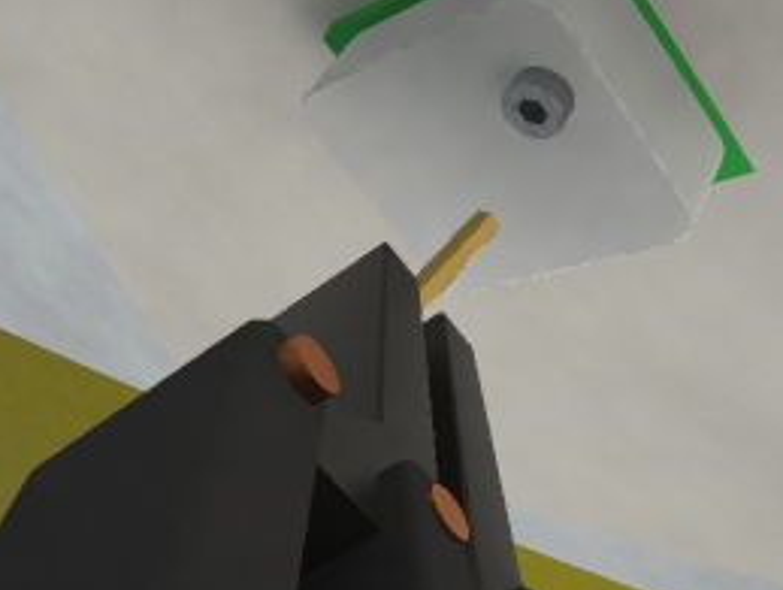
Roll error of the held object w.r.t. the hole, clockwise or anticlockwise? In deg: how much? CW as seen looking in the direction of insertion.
Hard to tell from this view: probably between 27° clockwise and 8° anticlockwise. A closer look or another angle would help.
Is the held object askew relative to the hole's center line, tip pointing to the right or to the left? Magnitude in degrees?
Right, 8°
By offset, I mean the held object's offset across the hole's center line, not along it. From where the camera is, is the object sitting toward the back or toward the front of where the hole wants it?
front
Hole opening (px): [530, 113]
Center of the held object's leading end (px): [486, 221]
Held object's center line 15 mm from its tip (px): [423, 290]
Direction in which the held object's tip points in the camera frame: [0.56, -0.55, 0.62]
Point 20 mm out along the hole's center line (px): [471, 206]
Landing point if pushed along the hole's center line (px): [552, 115]
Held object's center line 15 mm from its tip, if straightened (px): [434, 305]
